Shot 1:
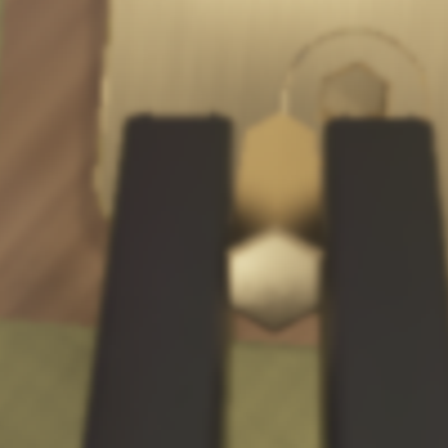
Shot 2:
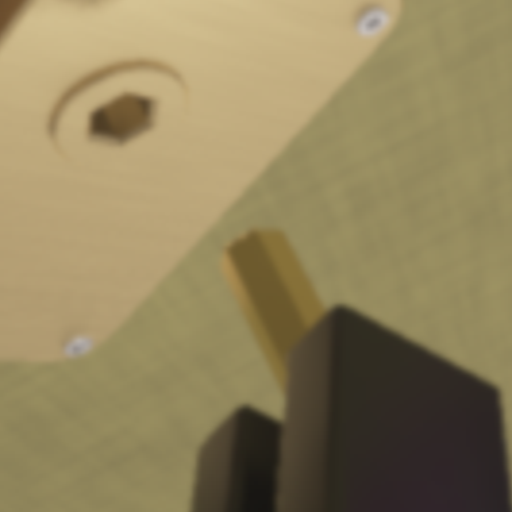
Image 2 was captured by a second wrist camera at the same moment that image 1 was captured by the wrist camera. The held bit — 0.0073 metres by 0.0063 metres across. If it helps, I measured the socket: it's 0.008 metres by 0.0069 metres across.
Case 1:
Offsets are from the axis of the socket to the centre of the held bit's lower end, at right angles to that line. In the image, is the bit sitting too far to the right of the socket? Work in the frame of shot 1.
No
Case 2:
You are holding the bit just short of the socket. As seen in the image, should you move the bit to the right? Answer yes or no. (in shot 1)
Yes
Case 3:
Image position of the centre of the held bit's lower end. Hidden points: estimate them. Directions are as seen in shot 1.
[280, 150]
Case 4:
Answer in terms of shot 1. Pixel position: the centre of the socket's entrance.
[355, 103]
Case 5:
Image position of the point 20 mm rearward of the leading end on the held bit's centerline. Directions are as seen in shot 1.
[278, 206]
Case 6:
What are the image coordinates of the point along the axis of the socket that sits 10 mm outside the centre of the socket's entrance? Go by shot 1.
[360, 122]
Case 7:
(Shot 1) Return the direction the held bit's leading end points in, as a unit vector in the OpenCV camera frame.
[0.02, -0.09, 1.00]
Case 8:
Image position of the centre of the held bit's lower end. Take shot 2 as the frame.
[250, 246]
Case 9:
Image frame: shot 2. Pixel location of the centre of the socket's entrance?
[122, 119]
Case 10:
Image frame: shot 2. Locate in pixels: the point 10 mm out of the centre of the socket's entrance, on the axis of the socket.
[154, 188]
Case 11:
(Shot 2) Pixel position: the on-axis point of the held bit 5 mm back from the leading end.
[270, 286]
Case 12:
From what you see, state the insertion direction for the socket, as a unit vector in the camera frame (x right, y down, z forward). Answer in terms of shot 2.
[-0.42, -0.76, 0.49]
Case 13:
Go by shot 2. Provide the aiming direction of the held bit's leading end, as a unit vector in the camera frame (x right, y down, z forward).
[-0.43, -0.76, 0.49]
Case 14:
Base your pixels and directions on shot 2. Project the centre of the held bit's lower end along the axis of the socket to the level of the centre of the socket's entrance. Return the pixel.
[161, 69]
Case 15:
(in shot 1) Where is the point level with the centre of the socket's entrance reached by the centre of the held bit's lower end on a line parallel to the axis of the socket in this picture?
[281, 99]
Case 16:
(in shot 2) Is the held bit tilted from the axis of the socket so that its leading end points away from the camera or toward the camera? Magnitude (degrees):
0°
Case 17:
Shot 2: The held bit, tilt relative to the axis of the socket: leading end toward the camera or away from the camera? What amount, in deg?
0°
